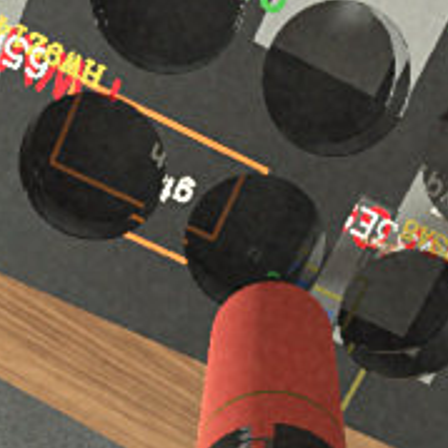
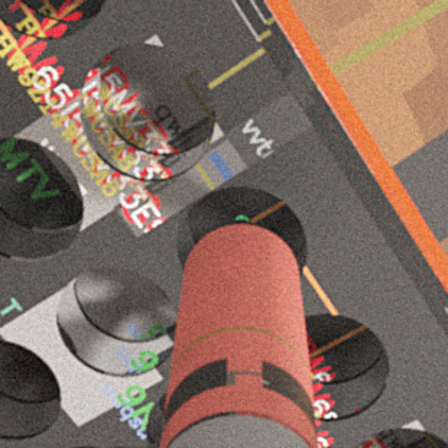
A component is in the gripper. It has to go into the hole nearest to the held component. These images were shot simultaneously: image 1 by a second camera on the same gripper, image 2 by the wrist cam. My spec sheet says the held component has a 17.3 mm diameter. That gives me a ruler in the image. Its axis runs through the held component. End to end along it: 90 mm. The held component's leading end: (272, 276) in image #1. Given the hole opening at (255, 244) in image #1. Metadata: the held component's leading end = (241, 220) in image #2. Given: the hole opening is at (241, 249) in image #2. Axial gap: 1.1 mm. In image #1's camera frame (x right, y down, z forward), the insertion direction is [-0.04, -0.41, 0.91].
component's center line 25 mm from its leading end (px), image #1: (272, 335)
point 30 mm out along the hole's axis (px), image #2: (223, 325)
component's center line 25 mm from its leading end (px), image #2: (241, 275)
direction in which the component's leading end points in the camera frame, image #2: [0.02, -0.48, 0.88]
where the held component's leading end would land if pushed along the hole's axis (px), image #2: (242, 218)
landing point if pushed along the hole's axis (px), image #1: (272, 275)
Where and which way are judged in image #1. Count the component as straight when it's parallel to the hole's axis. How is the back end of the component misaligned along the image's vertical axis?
Tilted down
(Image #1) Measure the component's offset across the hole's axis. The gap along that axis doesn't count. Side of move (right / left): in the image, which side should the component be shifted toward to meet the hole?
Left
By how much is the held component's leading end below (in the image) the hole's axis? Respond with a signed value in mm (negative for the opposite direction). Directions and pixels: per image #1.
+5.1
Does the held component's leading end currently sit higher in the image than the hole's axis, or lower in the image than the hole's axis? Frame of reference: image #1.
lower
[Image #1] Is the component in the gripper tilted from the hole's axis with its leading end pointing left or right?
right
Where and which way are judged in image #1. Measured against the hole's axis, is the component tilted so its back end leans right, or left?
left
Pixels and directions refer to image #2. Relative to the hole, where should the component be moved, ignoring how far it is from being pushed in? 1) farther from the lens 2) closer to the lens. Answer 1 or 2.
1
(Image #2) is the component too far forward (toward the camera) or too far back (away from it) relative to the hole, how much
too far forward, 5.7 mm
